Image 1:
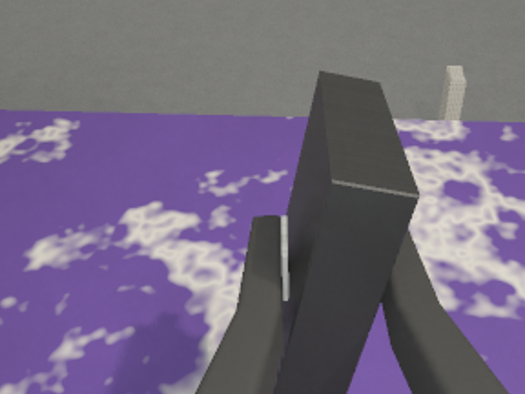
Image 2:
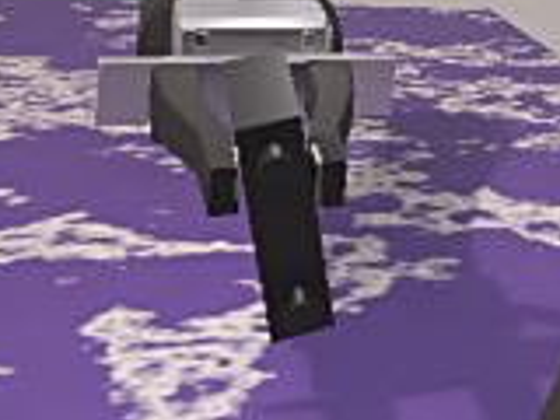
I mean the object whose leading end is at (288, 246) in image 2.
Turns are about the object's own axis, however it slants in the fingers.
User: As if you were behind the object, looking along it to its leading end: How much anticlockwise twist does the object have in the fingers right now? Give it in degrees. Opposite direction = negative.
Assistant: -12.4
